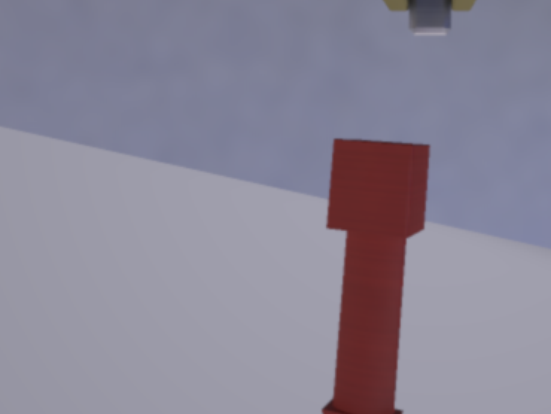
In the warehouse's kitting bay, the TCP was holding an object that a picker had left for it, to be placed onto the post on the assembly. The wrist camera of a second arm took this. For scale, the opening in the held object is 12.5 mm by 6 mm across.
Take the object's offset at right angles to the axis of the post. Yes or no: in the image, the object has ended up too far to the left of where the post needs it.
Yes
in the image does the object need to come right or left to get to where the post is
right
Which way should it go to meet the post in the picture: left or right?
Right
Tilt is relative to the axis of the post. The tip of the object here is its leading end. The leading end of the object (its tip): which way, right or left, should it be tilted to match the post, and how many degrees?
Left, 3.9°
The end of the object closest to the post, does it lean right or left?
It leans right.
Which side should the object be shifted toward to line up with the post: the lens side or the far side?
the far side
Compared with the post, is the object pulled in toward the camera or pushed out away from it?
Pulled in
